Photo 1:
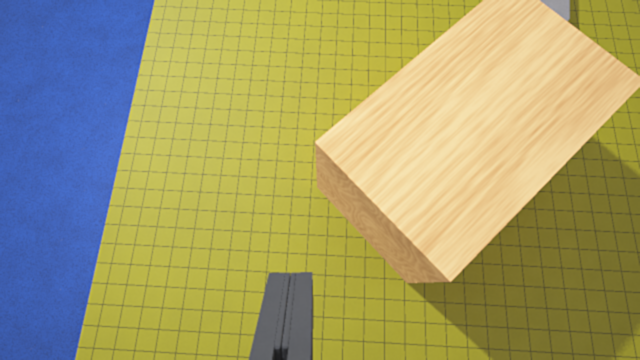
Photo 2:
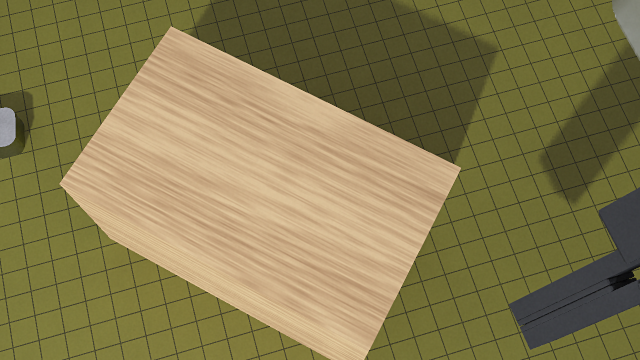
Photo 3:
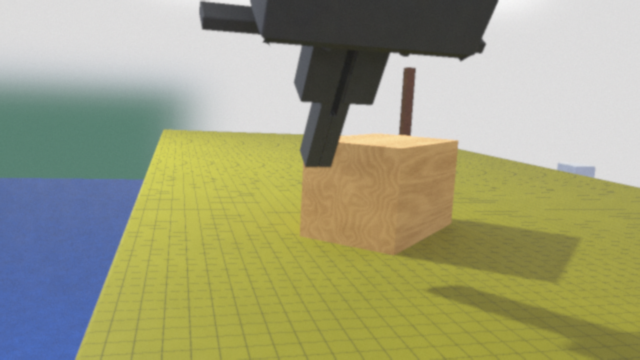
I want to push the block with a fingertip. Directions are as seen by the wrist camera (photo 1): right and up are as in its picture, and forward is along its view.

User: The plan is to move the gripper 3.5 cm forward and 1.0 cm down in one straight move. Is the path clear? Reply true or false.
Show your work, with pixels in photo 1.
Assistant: Path of the gripper's tip: [291, 289] to [298, 288]
Height above the table: 5.5 cm to 1.9 cm
Nothing is in the way.
Answer: true

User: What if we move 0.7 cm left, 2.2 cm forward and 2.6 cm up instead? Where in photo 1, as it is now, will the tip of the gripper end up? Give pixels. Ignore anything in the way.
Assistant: [278, 207]

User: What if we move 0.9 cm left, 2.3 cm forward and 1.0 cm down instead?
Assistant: [273, 296]
